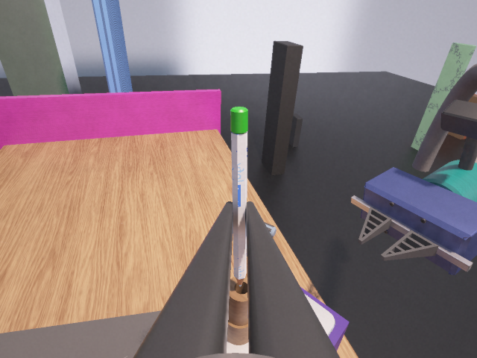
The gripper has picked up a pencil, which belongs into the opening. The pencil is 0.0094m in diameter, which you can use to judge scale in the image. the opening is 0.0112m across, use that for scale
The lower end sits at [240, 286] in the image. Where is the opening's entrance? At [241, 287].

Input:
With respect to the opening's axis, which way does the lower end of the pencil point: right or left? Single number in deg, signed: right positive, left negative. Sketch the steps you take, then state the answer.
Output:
Lower end at [240, 286]
50 mm back along its center line: [239, 232]
If it were straight, that would be at [243, 236]
The difference has a component of 4.3 px left
At about 1.52 px/mm, that's 4.3 / 1.52 = 2.8 mm
Its top leans asin(2.8 / 50) = 3° that way, so its lower end points right
Answer: 3
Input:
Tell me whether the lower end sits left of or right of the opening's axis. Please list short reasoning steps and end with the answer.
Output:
Lower end at [240, 286], opening at [241, 287]
Gap along the axis ≈ 4.3 mm
Pushed straight in, it lands at [239, 290]
Its miss has a component of 1.6 px left
Scale that way ≈ 1.33 px/mm
Offset = 1.6 / 1.33 = 1.2 mm
Answer: left
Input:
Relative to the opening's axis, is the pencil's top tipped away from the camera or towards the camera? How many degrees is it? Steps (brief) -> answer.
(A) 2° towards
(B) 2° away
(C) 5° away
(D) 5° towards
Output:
If it were straight, the pencil would be seen about 37° from end-on
It's seen about 42° from end-on
Its top leans 42 - 37 = 5° away from the camera, so its lower end points towards the camera
Answer: C
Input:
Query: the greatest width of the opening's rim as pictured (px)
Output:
15 px
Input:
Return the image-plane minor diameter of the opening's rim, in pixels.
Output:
13 px
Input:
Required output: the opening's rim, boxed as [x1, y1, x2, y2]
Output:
[234, 281, 249, 294]
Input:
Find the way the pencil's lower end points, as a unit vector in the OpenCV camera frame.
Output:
[0.00, 0.90, 0.44]
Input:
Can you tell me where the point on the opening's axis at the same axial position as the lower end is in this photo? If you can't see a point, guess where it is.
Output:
[242, 284]
